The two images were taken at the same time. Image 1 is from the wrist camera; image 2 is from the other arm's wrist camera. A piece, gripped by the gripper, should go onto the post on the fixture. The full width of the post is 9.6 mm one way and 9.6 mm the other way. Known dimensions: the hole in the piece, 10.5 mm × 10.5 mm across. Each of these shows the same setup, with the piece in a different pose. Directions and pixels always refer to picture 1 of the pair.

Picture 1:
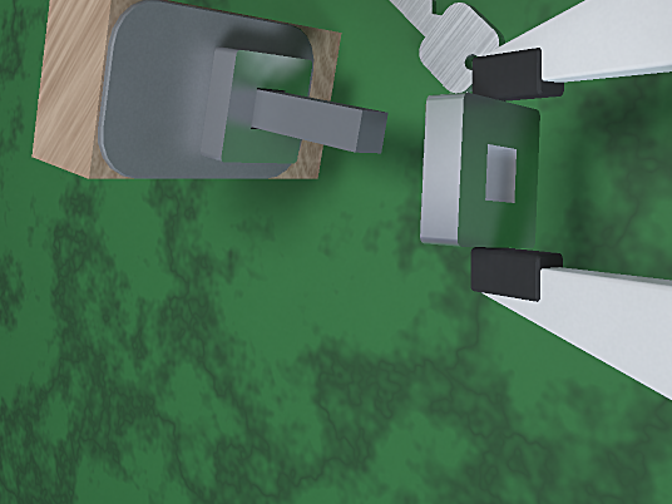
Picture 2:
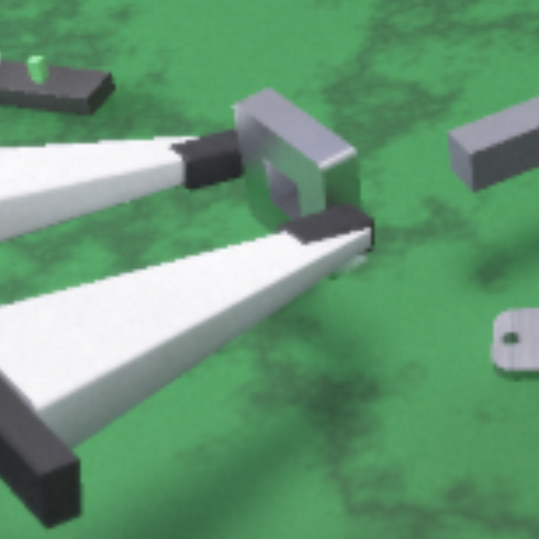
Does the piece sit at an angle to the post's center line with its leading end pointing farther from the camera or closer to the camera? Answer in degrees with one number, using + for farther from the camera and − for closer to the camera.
2.6

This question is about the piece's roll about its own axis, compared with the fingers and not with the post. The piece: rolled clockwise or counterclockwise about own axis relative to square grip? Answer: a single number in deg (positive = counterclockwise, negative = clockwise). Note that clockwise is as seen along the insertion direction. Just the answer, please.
-3.8

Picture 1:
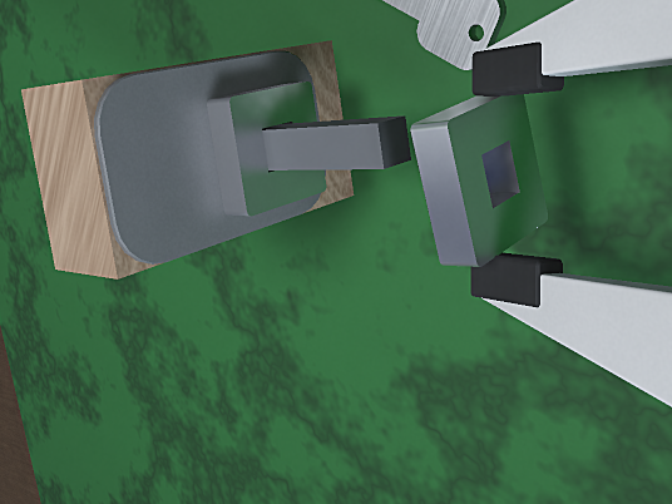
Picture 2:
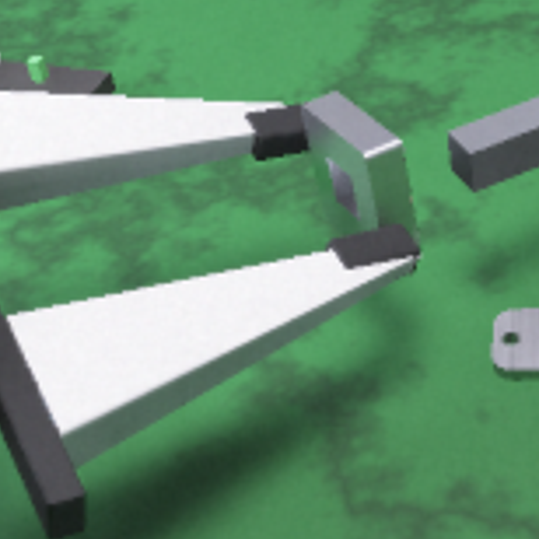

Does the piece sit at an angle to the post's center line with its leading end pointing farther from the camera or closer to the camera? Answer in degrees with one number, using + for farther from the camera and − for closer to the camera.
0.4

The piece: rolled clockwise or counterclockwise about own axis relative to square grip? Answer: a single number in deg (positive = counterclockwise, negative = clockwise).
17.0
